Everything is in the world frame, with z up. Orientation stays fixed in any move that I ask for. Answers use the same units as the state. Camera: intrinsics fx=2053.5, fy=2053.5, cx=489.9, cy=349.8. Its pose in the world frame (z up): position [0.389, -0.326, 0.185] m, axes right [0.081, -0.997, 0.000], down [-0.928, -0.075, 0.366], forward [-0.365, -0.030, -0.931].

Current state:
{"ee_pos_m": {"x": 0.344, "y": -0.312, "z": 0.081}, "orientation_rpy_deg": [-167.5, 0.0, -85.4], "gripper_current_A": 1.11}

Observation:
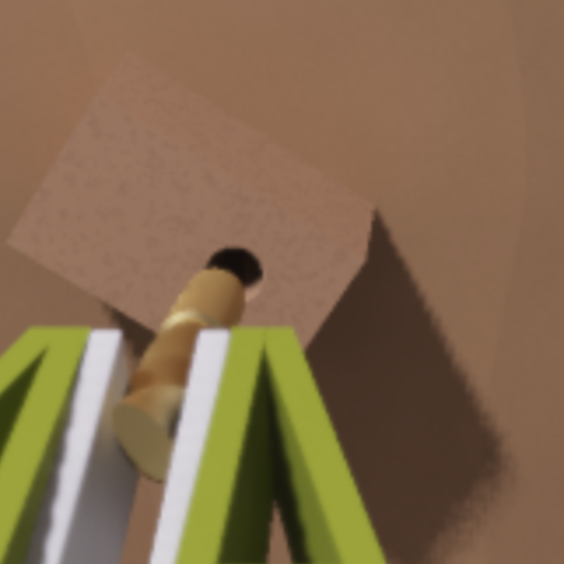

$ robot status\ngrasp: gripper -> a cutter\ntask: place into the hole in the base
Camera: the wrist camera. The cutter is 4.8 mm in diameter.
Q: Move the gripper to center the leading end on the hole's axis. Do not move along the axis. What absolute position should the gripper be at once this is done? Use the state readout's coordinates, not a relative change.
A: {"x": 0.335, "y": -0.310, "z": 0.081}

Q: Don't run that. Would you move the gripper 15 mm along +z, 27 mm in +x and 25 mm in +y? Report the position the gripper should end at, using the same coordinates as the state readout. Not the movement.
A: {"x": 0.371, "y": -0.287, "z": 0.096}
